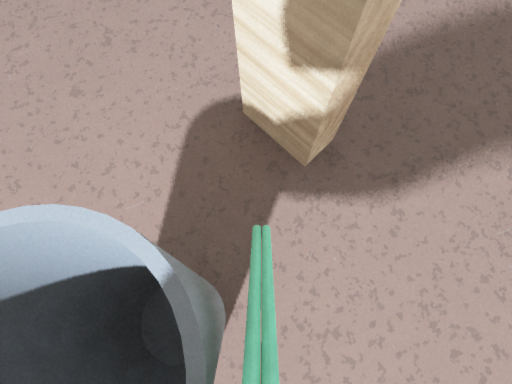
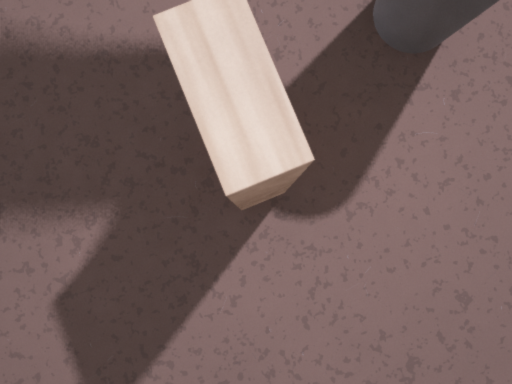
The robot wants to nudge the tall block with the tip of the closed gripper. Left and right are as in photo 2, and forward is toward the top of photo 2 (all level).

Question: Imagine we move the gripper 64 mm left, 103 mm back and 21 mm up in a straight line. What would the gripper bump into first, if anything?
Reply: The tall block
